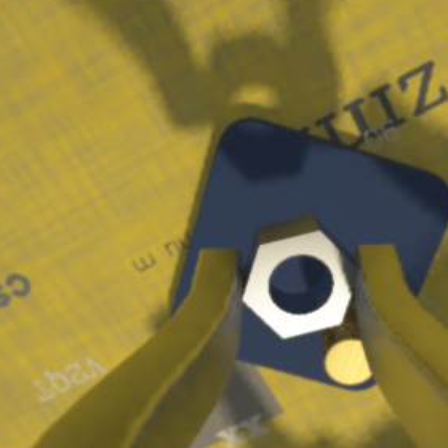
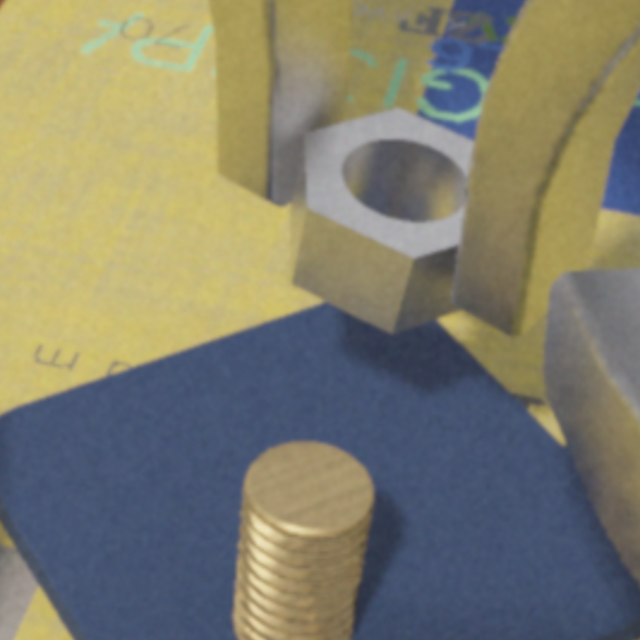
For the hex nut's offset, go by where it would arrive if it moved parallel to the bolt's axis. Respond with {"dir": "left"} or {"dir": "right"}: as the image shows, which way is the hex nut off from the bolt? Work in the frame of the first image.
{"dir": "left"}
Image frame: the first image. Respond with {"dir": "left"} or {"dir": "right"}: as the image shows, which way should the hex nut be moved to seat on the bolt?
{"dir": "right"}
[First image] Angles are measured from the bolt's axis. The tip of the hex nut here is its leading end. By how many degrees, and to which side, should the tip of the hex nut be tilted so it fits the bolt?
6° to the right
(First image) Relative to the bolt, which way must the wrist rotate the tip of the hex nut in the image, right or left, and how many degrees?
Right, 6 degrees
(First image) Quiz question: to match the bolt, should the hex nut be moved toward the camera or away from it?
Away from it
